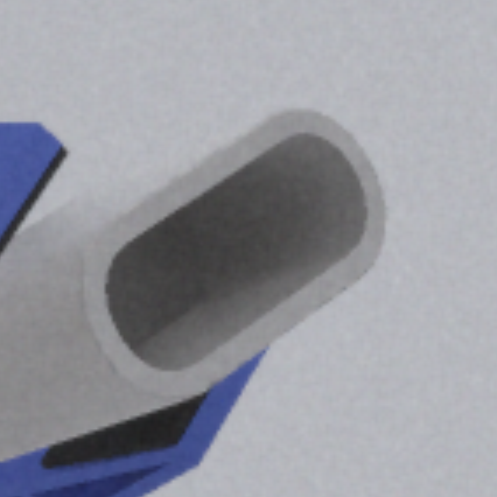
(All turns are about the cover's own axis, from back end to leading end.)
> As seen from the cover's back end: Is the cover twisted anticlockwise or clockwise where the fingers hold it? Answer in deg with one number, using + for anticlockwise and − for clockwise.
22
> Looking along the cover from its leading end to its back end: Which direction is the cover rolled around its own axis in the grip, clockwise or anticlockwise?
clockwise
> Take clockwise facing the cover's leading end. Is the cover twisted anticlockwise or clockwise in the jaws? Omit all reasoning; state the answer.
clockwise
